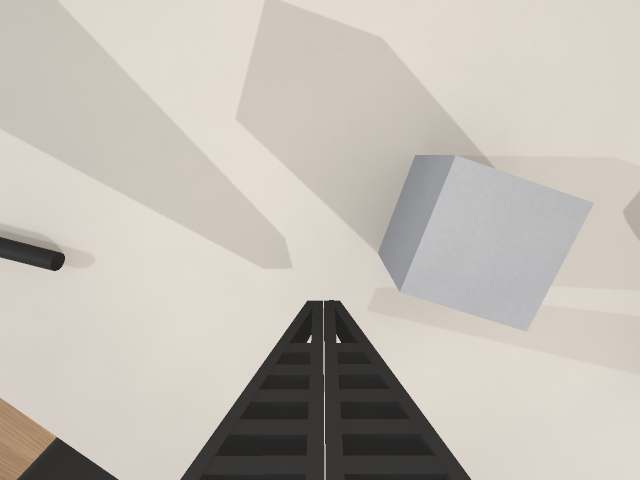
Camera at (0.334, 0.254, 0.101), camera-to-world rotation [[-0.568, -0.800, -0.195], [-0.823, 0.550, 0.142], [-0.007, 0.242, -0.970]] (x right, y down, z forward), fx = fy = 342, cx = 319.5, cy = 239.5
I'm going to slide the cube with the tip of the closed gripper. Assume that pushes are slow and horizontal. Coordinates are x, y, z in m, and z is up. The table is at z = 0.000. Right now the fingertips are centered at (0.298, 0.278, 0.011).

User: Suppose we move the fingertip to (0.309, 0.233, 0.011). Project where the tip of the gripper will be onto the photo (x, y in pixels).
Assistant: (444, 192)

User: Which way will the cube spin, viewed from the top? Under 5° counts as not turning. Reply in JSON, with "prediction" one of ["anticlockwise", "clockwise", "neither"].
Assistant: {"prediction": "clockwise"}
